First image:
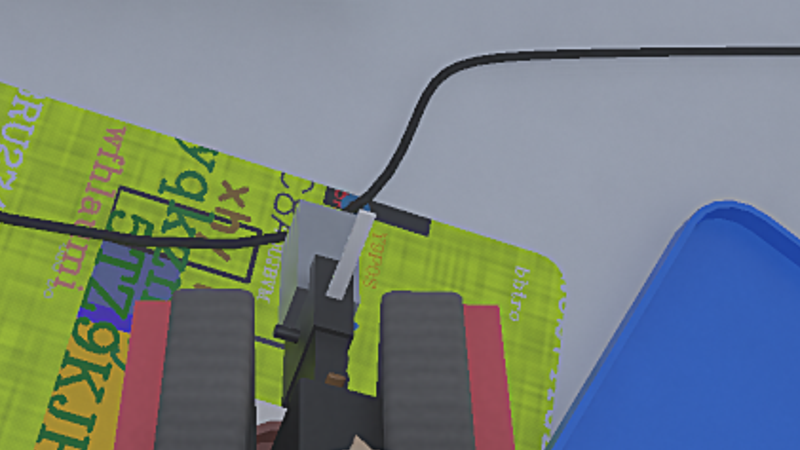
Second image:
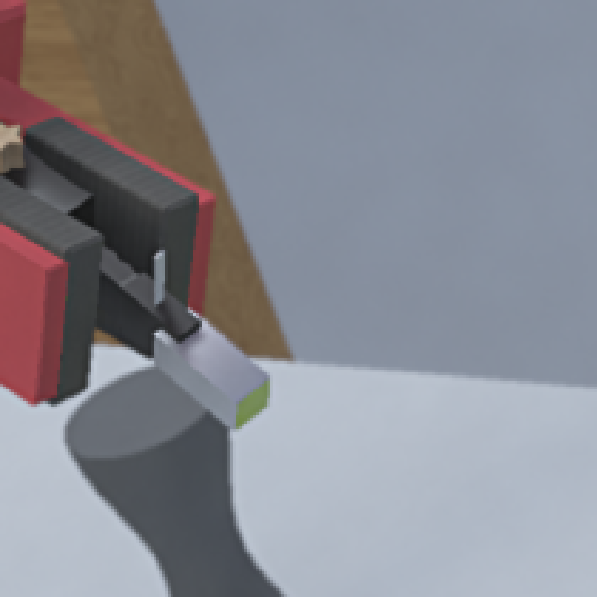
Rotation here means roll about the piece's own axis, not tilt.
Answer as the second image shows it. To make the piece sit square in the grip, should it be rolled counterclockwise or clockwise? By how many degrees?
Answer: 17 degrees clockwise
